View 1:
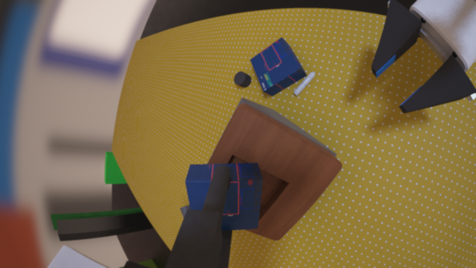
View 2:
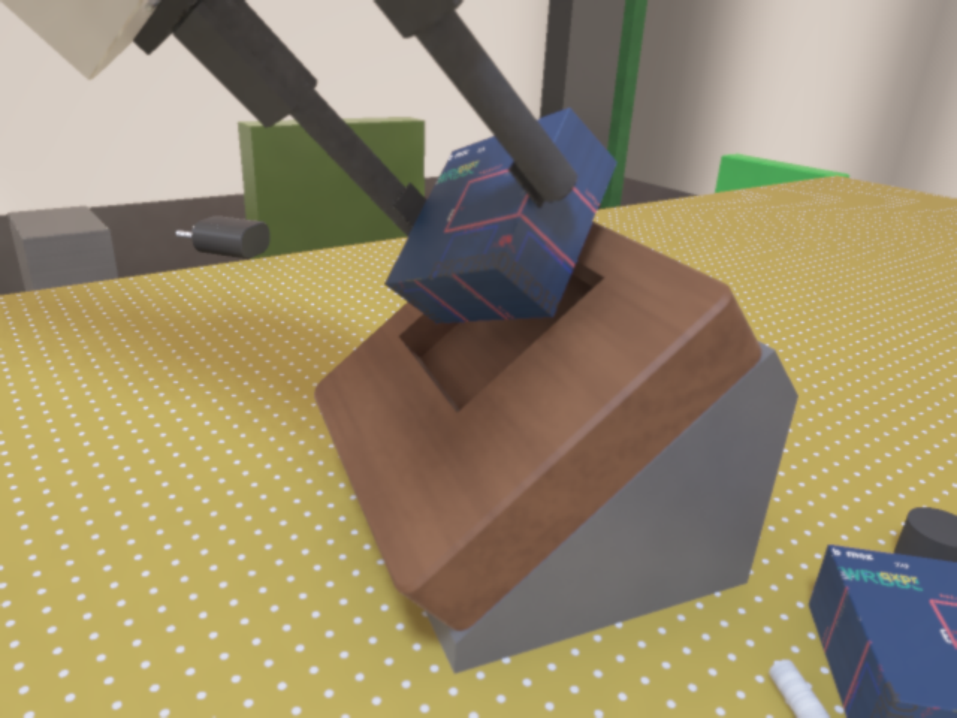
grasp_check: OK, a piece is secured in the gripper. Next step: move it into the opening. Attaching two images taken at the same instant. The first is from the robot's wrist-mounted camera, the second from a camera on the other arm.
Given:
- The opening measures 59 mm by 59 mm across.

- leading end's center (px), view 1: [224, 190]
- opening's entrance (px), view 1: [246, 193]
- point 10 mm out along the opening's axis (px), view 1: [245, 199]
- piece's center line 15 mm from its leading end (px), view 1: [225, 201]
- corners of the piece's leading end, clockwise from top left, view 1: [190, 164], [257, 162], [254, 210], [197, 211]
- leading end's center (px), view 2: [522, 247]
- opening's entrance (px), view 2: [491, 310]
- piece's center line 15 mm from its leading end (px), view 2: [491, 219]
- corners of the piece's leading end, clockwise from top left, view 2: [498, 194], [617, 162], [553, 317], [436, 324]
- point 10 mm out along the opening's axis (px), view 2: [474, 289]
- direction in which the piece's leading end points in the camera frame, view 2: [0.67, 0.50, 0.56]
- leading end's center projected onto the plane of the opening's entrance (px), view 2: [536, 267]
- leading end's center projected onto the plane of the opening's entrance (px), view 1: [226, 184]
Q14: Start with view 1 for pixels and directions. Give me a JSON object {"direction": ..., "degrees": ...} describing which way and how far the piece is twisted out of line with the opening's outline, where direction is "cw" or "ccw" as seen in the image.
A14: {"direction": "ccw", "degrees": 28}
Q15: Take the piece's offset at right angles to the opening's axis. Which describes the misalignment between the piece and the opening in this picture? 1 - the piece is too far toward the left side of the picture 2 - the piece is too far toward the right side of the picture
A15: 1
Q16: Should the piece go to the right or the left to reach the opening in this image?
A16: The right
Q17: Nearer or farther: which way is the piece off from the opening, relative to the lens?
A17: Nearer
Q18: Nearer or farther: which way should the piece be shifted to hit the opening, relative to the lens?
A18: Farther
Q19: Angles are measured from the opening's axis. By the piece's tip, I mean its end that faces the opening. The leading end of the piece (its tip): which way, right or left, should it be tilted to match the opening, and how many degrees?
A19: Right, 9°
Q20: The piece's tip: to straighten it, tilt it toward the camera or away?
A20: Away, by 3°.
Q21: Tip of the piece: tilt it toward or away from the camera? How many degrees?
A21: Away, 3°
